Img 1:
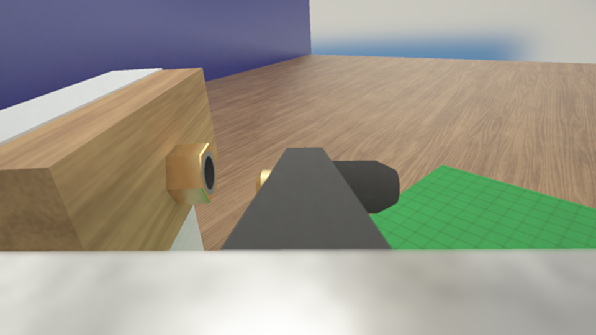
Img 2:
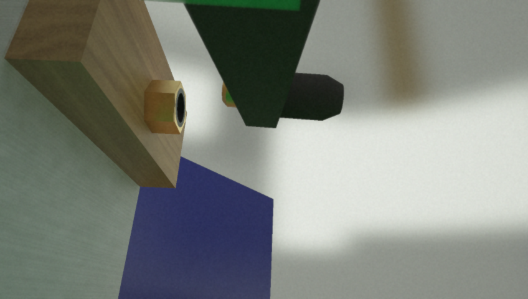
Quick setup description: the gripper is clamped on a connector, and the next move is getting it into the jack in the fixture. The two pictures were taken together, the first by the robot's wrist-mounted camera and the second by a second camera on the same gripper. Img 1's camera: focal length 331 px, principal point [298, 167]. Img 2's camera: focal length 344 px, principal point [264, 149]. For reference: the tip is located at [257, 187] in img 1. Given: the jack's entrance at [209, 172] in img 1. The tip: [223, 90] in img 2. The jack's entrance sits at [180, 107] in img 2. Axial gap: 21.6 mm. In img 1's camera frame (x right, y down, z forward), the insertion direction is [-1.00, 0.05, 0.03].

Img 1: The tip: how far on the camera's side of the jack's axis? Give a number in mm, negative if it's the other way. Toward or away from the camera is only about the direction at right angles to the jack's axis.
14

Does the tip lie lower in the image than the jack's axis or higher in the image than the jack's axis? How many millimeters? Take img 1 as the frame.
lower, 7 mm

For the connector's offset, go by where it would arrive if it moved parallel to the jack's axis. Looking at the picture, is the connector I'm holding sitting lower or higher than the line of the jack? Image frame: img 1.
lower

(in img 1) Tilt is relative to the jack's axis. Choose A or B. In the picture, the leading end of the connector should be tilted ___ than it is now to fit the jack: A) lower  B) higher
A

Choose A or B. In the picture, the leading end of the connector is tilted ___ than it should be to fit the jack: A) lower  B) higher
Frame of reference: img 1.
B

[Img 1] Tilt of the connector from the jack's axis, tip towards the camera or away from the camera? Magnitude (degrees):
0 degrees
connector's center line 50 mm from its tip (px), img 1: [394, 186]
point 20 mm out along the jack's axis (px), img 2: [223, 109]
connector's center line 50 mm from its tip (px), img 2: [340, 99]
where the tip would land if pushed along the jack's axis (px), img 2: [173, 88]
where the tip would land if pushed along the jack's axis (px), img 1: [199, 190]

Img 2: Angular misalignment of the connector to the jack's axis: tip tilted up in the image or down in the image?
up
